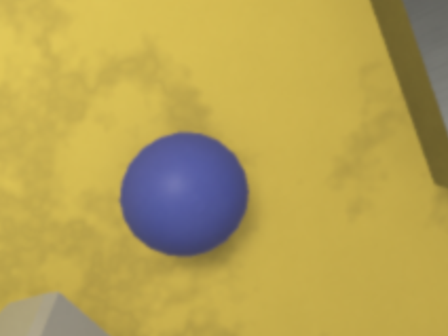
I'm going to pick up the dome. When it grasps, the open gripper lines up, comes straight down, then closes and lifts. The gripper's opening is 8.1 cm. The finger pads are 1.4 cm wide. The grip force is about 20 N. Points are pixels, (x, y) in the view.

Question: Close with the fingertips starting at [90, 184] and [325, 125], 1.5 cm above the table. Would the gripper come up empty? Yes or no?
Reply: Yes
